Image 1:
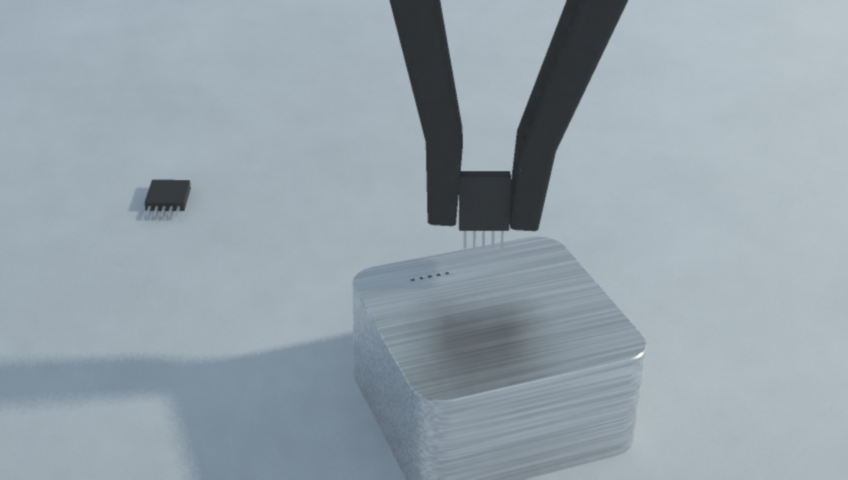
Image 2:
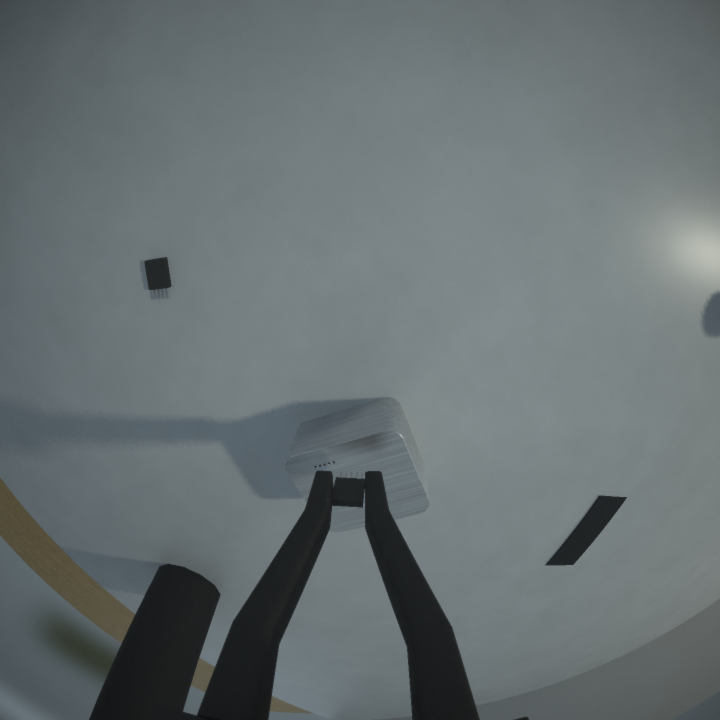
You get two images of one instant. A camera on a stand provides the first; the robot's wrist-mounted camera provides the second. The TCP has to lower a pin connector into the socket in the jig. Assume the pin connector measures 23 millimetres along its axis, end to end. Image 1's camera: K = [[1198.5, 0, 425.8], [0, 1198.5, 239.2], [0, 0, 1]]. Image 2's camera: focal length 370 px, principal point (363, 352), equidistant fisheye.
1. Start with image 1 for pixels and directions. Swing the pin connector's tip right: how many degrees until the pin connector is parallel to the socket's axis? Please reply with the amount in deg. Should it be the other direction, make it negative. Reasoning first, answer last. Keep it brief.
Tip at (483, 247)
20 mm back along its center line: (484, 182)
If it were straight, that would be at (486, 184)
The difference has a component of 2.0 px left
At about 3.75 px/mm, that's 2.0 / 3.75 = 0.5 mm
Its tail end leans asin(0.5 / 20) = 1° that way, so its tip points right
=> -1
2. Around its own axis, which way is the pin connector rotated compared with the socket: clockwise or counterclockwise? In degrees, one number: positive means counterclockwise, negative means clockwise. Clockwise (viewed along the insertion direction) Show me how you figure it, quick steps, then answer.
Across its tip, its midline runs from (463, 247) to (503, 247)
Matched to the socket, that would run from (465, 251) to (501, 244)
So it's rolled about 21° clockwise
=> -21
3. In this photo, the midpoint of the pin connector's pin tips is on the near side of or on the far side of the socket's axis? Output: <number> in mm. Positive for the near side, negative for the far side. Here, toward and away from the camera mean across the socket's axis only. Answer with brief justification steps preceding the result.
Image 1: tip at (483, 247), socket at (430, 276)
Image 2: tip at (351, 472), socket at (324, 464)
Let g be the gap along the axis, d the offset away from image 1's camera, and s the offset to the right in image 1
s ≈ 14.4 mm
In image 1 it looks 8.2 mm out along the axis: 0.83 g + 0.56 d - 0.01 s = 8.2
In image 2 it looks 1.0 mm out along the axis: 0.65 g - 0.75 d - 0.14 s = 1.0
Solving: g = 8.1 mm, d = 3.0 mm
=> -3.0
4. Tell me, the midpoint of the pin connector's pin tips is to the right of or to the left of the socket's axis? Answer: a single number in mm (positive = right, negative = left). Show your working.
Tip at (483, 247), socket at (430, 276)
Gap along the axis ≈ 8.1 mm
Pushed straight in, it lands at (482, 272)
Its miss has a component of 51.7 px right
Scale that way ≈ 3.6 px/mm
Offset = 51.7 / 3.6 = 14.4 mm
=> 14.4
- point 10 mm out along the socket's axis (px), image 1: (430, 245)
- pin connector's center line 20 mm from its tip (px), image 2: (347, 499)
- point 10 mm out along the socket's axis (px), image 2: (321, 477)
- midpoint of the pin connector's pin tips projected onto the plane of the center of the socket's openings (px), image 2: (352, 462)
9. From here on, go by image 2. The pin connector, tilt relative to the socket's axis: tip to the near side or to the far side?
far side
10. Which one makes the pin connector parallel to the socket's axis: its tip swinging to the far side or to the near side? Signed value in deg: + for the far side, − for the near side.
-3
